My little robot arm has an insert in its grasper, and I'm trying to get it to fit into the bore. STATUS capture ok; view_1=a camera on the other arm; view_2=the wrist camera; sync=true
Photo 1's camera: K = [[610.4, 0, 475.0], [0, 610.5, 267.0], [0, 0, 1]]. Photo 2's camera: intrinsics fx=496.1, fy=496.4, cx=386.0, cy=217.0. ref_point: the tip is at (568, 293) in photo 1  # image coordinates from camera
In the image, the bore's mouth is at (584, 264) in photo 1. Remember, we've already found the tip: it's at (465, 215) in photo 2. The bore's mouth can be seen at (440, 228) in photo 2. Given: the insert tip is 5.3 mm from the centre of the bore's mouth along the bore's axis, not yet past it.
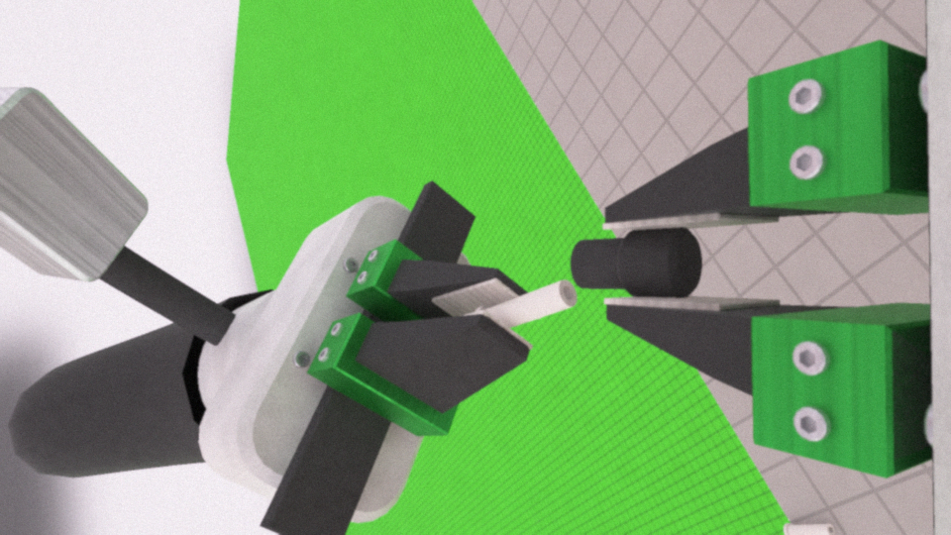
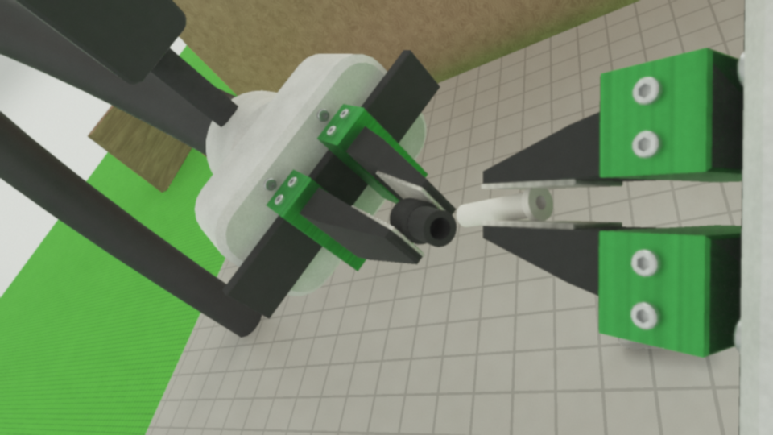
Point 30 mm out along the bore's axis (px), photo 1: (483, 265)
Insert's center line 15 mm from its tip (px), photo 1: (520, 310)
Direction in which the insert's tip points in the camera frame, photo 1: [0.68, -0.31, -0.66]
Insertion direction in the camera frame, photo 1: [0.73, -0.01, -0.68]
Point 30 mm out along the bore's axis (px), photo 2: (498, 247)
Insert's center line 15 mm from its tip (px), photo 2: (503, 209)
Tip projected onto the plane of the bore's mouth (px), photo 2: (456, 213)
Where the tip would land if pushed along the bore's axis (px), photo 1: (588, 293)
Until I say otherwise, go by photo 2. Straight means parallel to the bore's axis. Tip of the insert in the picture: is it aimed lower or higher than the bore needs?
lower
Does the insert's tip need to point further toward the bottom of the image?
No
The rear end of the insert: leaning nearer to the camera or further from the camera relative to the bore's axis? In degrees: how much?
7° further
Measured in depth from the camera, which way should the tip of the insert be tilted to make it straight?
Away from the camera
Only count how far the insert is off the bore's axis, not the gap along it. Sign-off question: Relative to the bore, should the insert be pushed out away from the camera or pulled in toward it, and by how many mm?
In toward the camera, 3.7 mm
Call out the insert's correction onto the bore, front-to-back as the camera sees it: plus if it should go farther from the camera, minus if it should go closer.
-3.7 mm
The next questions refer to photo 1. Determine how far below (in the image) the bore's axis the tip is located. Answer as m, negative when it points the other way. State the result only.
0.0065
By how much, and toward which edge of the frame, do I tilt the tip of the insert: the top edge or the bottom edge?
17° toward the bottom edge
